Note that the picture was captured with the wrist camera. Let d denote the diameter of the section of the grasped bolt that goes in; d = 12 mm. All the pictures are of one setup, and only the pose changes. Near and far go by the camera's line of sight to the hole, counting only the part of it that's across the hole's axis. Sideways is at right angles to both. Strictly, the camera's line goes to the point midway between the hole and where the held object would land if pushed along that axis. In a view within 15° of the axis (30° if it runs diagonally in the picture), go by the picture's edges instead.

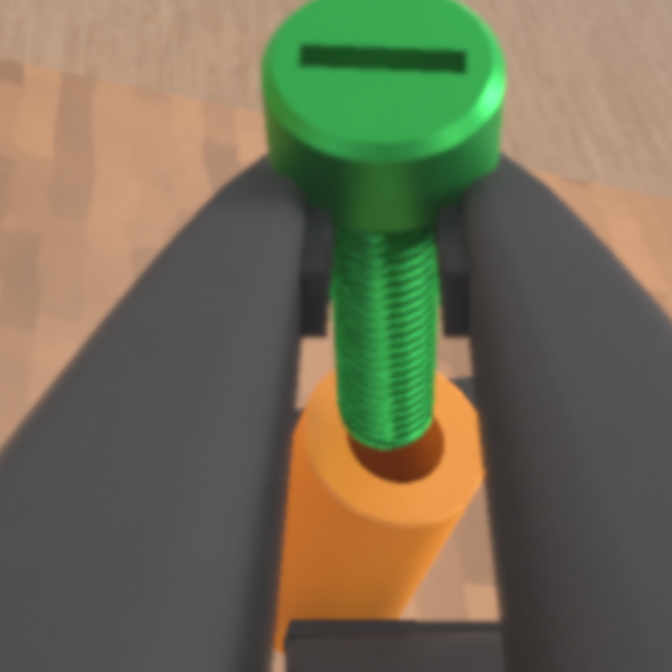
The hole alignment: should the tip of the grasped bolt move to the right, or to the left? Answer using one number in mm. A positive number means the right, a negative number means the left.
3
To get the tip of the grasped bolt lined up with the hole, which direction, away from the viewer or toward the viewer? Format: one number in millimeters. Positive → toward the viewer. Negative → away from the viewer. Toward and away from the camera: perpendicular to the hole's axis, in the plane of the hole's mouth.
1
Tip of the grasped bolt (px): (385, 407)
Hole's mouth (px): (395, 436)
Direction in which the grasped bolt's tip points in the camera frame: [0.03, 0.69, 0.72]

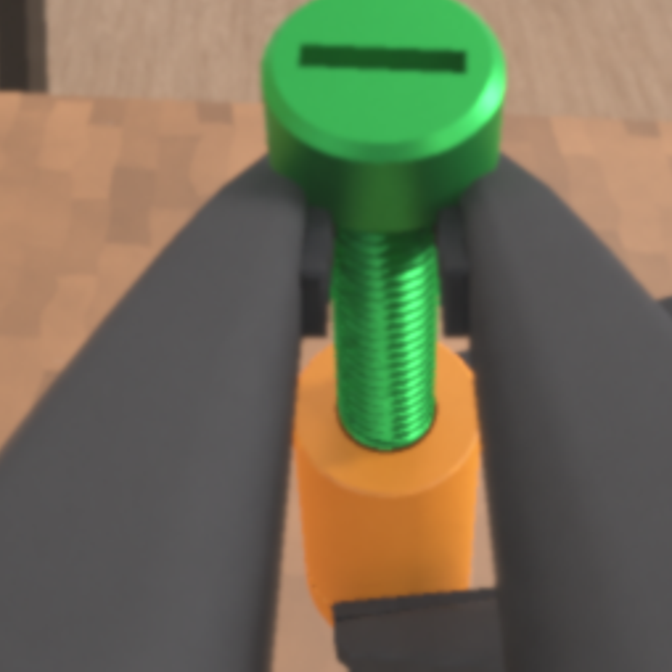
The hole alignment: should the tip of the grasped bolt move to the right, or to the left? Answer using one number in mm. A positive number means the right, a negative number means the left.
0
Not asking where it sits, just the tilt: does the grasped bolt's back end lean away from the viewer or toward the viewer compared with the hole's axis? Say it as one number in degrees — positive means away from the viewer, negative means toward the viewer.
0
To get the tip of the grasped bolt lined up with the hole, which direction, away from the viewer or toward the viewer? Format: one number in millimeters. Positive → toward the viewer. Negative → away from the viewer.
0
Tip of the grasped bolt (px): (385, 407)
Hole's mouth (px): (386, 407)
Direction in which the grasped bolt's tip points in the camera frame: [0.03, 0.69, 0.72]

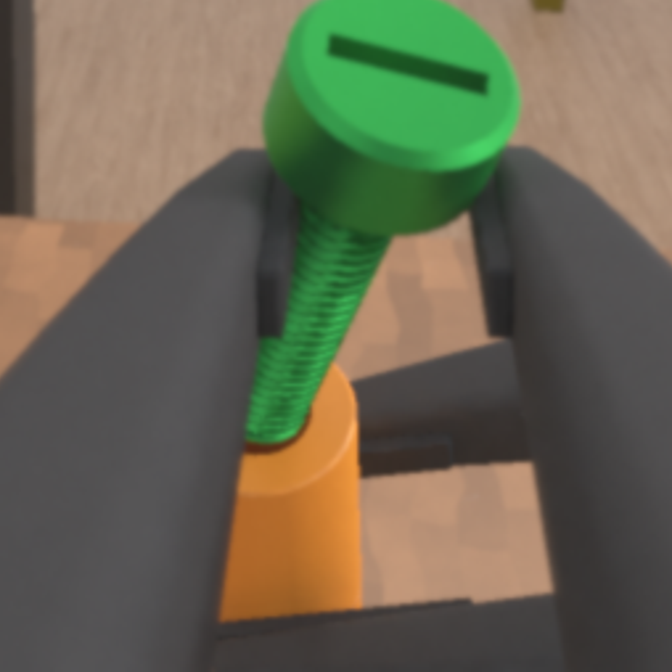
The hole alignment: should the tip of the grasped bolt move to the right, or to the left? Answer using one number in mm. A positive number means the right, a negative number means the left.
0
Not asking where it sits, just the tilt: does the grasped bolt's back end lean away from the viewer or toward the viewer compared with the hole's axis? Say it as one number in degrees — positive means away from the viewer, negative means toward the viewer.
-8
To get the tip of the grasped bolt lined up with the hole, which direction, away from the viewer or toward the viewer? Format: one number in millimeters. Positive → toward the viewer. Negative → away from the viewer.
0
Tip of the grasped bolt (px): (260, 400)
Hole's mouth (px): (261, 412)
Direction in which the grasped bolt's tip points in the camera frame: [-0.25, 0.67, 0.70]

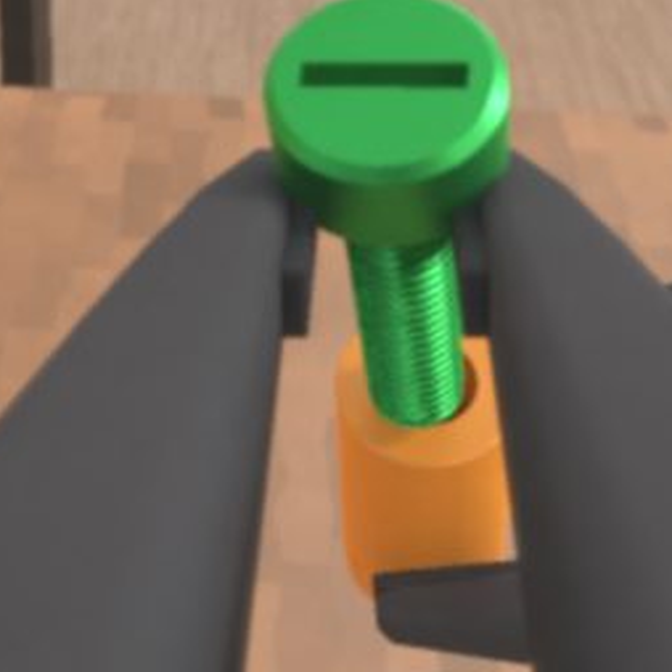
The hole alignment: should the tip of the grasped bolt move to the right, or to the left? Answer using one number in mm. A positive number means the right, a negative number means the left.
2
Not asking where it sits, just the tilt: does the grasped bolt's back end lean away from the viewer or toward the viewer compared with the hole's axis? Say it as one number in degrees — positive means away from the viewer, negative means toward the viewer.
-4
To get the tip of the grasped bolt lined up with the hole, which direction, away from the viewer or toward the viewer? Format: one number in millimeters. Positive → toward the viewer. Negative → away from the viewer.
-2
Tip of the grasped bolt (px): (415, 386)
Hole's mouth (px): (428, 381)
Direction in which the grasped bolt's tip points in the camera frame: [0.09, 0.64, 0.77]

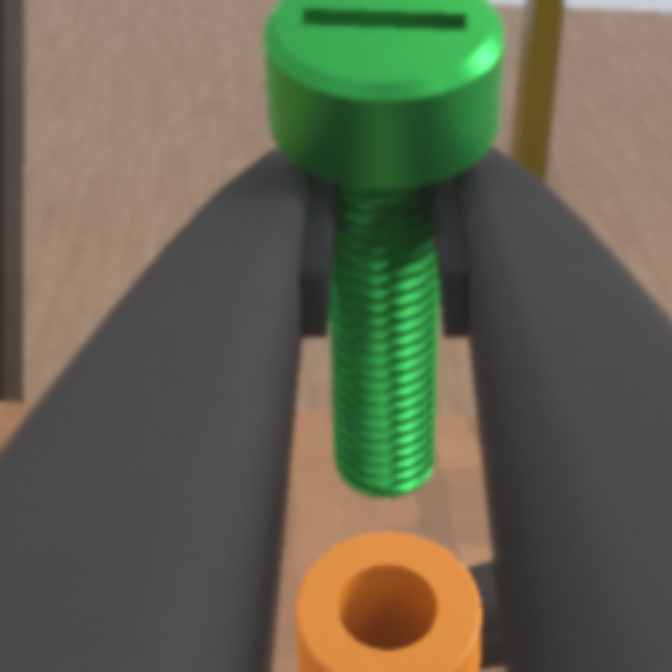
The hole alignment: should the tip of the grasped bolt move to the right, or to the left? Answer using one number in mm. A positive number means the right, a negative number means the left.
0
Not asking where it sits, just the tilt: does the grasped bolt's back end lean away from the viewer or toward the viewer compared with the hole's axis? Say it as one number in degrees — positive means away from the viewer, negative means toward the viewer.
0
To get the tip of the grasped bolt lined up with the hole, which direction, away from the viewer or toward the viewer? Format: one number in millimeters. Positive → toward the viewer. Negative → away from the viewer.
2
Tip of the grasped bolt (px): (384, 461)
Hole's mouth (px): (387, 606)
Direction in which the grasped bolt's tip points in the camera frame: [0.02, 0.83, 0.56]

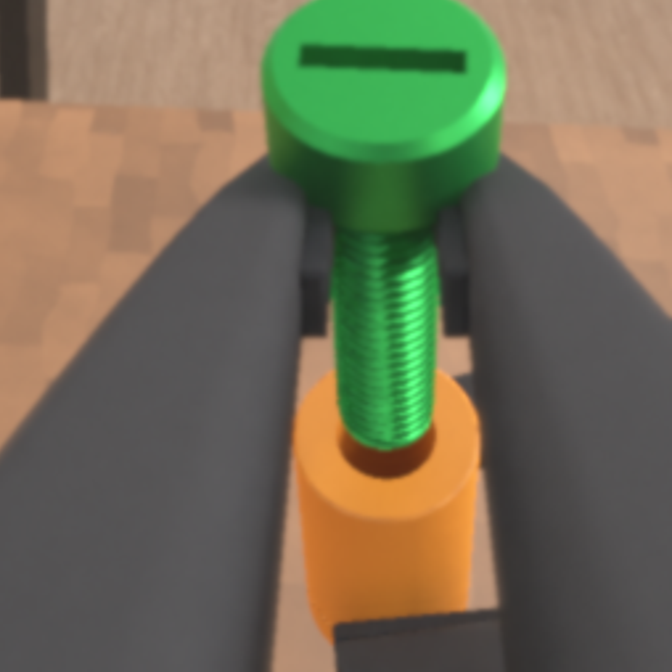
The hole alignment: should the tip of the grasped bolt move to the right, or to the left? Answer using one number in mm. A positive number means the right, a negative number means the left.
0
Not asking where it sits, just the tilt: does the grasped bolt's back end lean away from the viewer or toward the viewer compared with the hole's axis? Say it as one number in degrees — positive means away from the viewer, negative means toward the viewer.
0
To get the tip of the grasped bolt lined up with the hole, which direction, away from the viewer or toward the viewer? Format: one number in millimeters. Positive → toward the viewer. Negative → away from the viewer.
0
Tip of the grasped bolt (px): (385, 407)
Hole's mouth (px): (386, 433)
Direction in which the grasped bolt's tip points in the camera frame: [0.03, 0.69, 0.72]

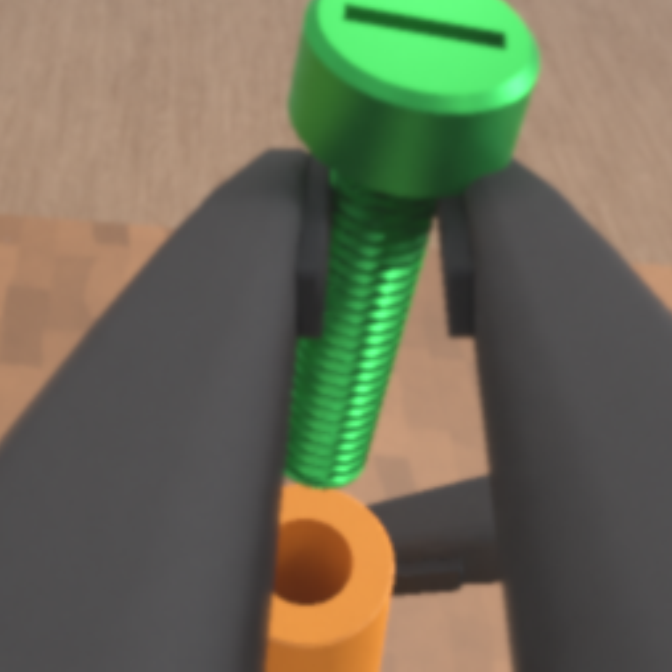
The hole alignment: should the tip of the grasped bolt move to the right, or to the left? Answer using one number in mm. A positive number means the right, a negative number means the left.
0
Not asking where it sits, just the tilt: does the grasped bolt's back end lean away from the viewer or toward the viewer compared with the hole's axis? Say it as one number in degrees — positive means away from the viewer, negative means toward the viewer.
7
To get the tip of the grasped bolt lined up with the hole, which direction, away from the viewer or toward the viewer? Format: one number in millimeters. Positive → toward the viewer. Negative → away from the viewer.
-2
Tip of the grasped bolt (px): (317, 451)
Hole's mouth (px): (305, 561)
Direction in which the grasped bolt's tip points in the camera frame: [-0.17, 0.80, 0.57]

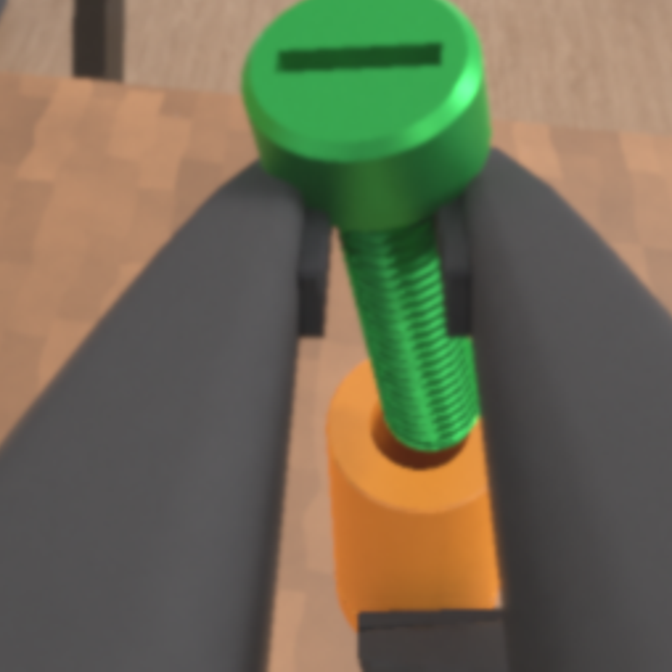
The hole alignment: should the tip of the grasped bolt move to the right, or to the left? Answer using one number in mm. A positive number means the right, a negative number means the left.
-1
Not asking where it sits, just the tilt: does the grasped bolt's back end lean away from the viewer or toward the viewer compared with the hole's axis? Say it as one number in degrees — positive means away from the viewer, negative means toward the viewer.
0
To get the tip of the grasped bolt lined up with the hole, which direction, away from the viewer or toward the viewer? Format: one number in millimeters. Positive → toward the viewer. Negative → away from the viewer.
-1
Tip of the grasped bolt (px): (432, 409)
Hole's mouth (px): (419, 424)
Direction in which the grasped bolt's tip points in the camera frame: [0.16, 0.70, 0.70]
